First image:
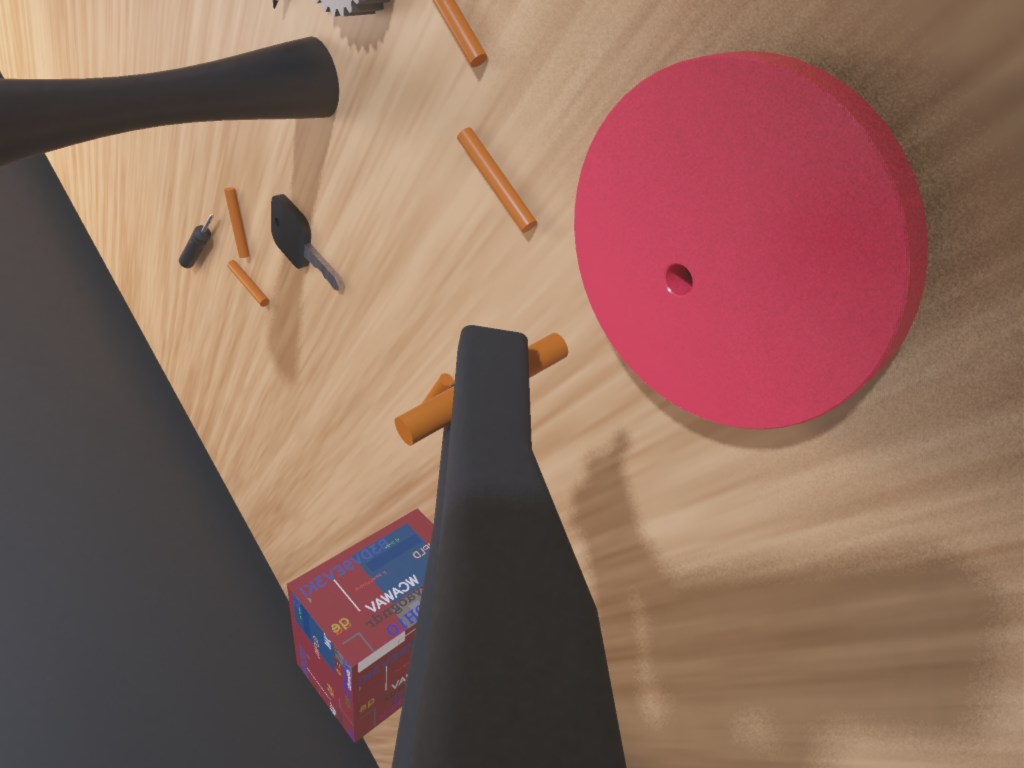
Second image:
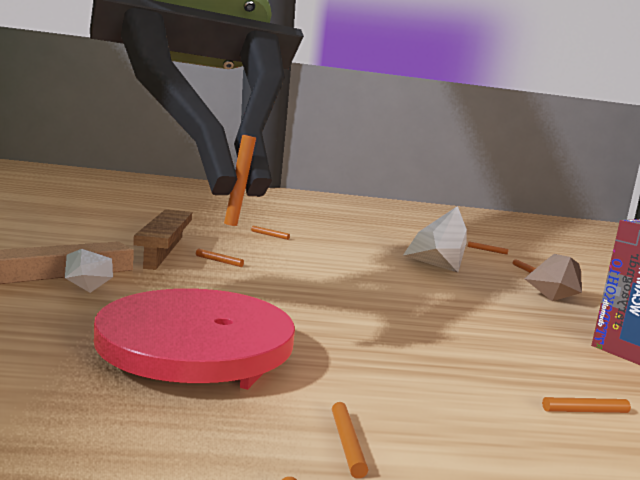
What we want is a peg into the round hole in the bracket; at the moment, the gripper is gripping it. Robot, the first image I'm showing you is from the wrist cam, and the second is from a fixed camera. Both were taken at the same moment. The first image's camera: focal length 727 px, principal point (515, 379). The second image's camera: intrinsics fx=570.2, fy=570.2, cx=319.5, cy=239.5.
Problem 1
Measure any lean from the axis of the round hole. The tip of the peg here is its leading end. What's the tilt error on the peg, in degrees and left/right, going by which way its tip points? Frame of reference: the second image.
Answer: 7° left
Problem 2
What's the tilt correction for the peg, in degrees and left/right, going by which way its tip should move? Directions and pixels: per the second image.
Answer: 7° right
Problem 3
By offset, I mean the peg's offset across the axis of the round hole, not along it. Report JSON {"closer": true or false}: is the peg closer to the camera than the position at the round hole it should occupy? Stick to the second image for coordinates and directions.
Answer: {"closer": false}
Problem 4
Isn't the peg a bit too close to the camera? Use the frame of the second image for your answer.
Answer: No
